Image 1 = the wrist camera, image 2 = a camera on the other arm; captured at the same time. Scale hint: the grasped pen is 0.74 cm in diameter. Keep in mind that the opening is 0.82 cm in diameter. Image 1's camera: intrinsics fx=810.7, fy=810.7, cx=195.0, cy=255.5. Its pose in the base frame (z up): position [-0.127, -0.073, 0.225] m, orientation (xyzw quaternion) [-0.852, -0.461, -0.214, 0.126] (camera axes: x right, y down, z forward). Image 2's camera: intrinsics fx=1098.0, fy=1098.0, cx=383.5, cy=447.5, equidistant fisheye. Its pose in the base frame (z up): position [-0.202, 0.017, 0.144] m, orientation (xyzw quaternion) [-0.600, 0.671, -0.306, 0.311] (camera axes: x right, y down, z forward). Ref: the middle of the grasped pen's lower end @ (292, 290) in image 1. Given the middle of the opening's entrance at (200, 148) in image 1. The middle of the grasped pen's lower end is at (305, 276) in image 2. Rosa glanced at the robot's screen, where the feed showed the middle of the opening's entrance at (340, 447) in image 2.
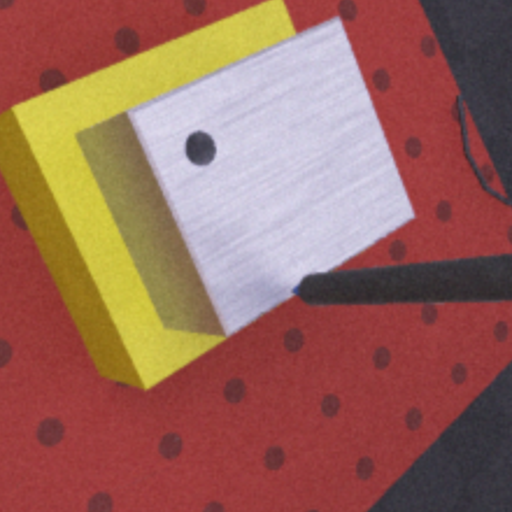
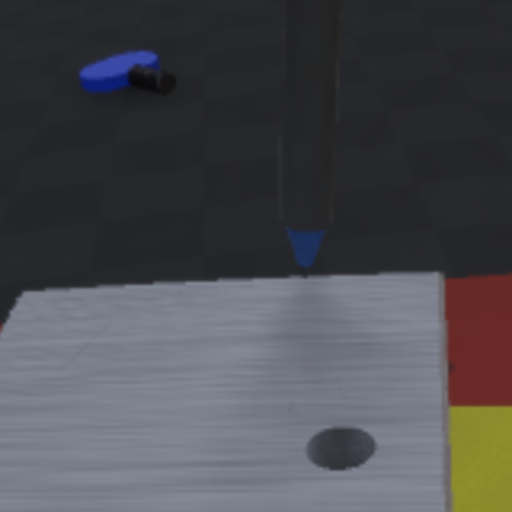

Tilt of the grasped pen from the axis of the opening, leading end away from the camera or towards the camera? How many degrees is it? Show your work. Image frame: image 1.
If it were straight, the grasped pen would be seen about 36° from end-on
It's seen about 27° from end-on
Its back end leans 36 - 27 = 9° towards the camera, so its leading end points away from the camera
Answer: 9° away

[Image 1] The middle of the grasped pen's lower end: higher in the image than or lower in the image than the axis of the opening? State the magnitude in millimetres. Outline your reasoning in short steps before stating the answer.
Leading end at (292, 290), opening at (200, 148)
Gap along the axis ≈ 0.4 mm
Pushed straight in, it lands at (291, 290)
Its miss has a component of 150.0 px down in the image
Scale that way ≈ 4.29 px/mm
Offset = 150.0 / 4.29 = 35.0 mm
Answer: 35.0 mm lower

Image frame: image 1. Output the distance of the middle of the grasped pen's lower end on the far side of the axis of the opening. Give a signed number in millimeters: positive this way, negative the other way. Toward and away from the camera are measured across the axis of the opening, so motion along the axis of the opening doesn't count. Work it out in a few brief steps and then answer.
Image 1: leading end at (292, 290), opening at (200, 148)
Image 2: leading end at (305, 276), opening at (340, 447)
Let g be the gap along the axis, d the offset away from image 1's camera, and s the offset downward in image 1
s ≈ 35.0 mm
In image 1 it looks 12.5 mm out along the axis: 0.5 g + 0.85 d - 0.16 s = 12.5
In image 2 it looks 25.4 mm out along the axis: 0.79 g + 0.28 d + 0.55 s = 25.4
Solving: g = 0.3 mm, d = 21.1 mm
Answer: 21.1

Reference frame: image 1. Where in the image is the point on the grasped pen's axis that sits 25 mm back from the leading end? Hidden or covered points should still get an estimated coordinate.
(345, 287)

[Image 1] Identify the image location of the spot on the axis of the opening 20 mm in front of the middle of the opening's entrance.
(248, 135)

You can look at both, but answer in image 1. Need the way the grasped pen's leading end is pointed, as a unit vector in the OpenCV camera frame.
[-0.34, 0.07, 0.94]

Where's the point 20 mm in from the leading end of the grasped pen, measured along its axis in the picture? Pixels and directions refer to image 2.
(307, 158)

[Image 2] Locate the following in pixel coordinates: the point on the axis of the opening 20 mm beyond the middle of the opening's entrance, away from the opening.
(326, 299)

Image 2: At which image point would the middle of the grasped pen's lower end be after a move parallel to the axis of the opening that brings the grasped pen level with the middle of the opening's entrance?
(305, 279)

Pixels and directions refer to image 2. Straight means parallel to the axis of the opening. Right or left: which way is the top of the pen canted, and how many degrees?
Right, 6 degrees

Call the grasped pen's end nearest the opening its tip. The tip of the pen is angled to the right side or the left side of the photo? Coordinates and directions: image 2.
It is angled to the left side.
